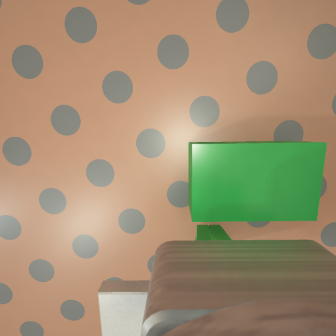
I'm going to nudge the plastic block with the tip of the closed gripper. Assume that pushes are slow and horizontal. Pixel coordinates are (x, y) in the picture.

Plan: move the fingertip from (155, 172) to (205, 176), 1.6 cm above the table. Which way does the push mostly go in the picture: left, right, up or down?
right

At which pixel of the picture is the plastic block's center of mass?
(246, 177)

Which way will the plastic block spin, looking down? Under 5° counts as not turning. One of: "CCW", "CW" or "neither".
neither
